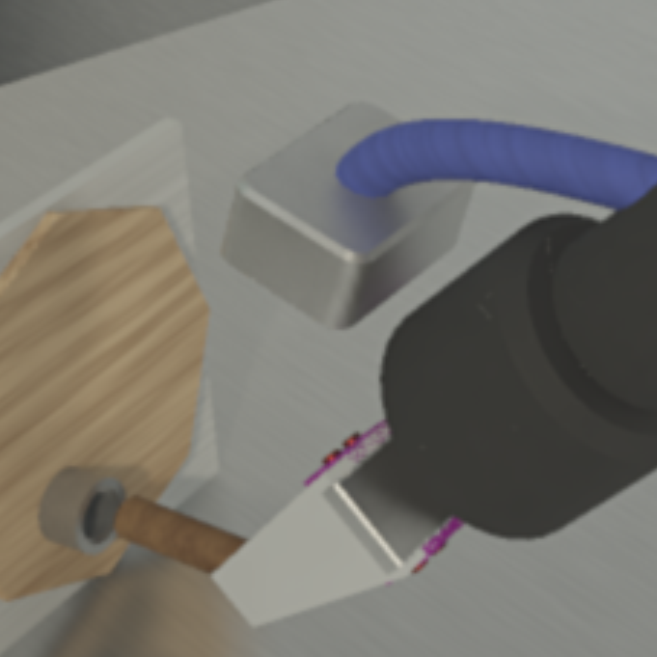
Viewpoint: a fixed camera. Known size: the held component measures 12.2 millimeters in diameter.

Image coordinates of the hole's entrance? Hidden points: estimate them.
[101, 516]
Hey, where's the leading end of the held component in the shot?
[125, 515]
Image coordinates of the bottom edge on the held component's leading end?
[118, 531]
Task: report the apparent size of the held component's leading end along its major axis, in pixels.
35
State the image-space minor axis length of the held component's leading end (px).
19
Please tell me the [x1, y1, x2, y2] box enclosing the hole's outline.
[85, 492, 117, 539]
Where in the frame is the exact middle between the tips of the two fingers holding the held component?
[257, 579]
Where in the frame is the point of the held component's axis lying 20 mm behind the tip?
[187, 540]
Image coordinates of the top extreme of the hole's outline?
[109, 493]
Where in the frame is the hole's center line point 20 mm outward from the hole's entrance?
[164, 536]
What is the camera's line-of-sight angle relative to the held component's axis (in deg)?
58
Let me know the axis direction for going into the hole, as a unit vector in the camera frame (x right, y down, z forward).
[-0.90, -0.25, 0.35]
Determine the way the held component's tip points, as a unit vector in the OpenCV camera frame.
[-0.89, -0.31, 0.33]
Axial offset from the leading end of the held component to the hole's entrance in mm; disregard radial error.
1.2 mm
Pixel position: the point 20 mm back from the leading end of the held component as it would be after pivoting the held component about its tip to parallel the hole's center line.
[187, 535]
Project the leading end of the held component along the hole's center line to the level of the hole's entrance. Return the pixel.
[121, 514]
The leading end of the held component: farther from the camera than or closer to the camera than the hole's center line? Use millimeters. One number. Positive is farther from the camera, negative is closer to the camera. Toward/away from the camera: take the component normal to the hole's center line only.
8.4
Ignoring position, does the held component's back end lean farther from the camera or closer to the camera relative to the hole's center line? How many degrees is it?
2 degrees farther
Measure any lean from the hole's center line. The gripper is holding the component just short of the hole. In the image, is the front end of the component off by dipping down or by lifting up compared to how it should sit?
up
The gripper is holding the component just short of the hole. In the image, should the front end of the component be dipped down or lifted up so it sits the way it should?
down
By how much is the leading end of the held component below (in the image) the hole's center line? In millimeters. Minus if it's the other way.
-2.2
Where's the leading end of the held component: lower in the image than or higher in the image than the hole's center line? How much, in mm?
2.2 mm higher
